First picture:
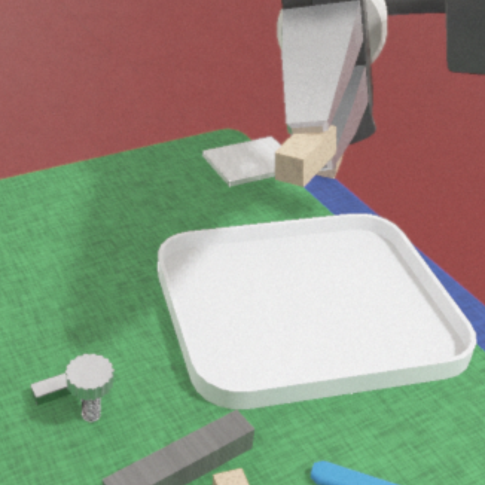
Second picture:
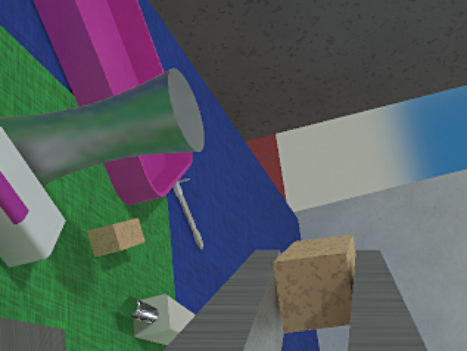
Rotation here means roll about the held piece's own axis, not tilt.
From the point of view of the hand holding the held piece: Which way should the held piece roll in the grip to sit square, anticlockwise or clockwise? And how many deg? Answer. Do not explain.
clockwise, 7°
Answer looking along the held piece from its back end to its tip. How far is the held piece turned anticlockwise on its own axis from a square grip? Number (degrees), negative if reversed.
7
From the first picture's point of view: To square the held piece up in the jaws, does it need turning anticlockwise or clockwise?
anticlockwise
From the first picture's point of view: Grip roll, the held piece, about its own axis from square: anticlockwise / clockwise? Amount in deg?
clockwise, 7°
